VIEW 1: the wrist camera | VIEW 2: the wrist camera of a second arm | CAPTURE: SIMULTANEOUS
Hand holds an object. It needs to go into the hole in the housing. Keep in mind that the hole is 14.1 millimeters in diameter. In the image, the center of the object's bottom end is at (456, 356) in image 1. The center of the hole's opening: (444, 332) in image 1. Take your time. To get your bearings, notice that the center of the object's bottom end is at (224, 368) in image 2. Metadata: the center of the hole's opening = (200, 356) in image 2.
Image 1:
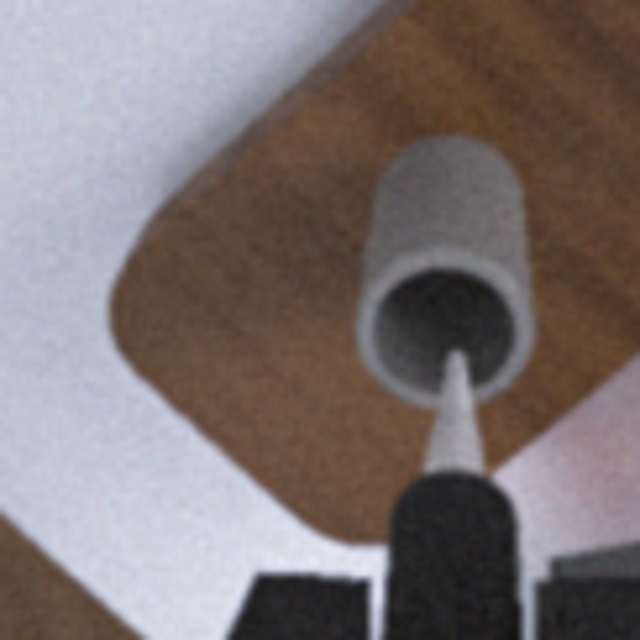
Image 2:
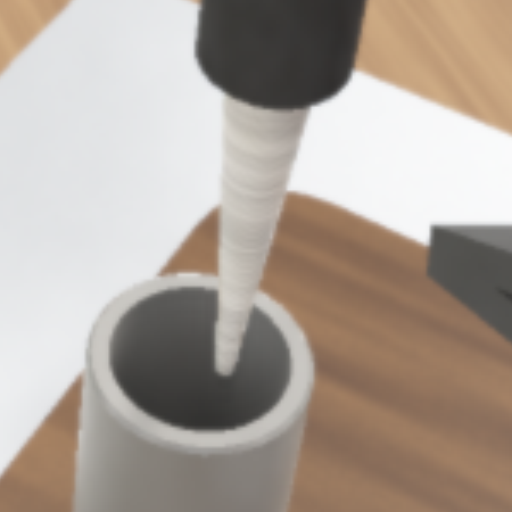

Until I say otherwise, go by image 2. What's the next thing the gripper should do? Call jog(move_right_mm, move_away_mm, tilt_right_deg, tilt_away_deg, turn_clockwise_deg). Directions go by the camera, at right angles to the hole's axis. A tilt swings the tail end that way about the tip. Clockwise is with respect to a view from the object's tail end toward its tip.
jog(-2.0, 1.5, 0, 0, 0)
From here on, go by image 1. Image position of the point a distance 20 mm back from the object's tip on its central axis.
(454, 453)
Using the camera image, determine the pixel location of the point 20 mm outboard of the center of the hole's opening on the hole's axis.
(441, 426)
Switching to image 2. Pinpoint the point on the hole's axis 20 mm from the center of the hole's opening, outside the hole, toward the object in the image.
(226, 173)
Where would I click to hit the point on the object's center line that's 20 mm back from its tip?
(253, 184)
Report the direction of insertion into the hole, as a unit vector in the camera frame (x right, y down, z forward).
[-0.04, 0.76, 0.65]
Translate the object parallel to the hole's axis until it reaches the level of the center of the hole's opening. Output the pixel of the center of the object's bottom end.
(223, 376)
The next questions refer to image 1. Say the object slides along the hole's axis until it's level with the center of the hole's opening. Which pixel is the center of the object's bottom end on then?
(456, 352)
